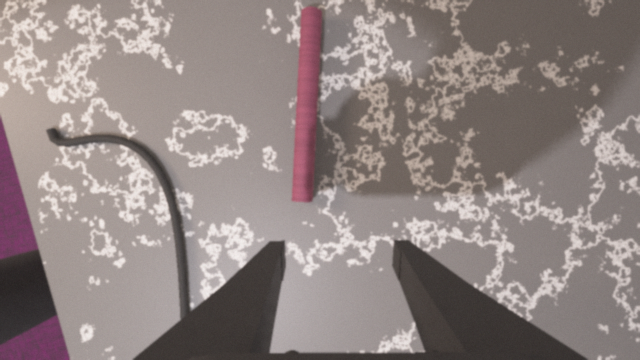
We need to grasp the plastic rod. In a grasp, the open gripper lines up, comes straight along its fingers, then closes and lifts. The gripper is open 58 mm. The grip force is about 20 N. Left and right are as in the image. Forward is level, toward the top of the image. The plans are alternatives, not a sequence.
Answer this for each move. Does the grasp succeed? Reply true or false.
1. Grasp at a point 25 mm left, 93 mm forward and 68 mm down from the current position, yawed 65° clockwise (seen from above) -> false
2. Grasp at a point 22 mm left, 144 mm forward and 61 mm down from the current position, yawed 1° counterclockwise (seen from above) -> false
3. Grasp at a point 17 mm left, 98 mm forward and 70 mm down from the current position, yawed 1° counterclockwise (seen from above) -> true
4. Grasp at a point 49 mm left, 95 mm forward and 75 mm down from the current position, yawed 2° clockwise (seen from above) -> false
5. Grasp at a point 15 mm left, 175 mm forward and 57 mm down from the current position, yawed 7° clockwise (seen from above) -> false
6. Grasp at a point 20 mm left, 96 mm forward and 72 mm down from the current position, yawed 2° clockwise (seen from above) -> true
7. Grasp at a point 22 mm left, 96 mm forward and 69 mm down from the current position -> true
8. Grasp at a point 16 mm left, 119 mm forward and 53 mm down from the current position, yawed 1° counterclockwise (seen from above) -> false
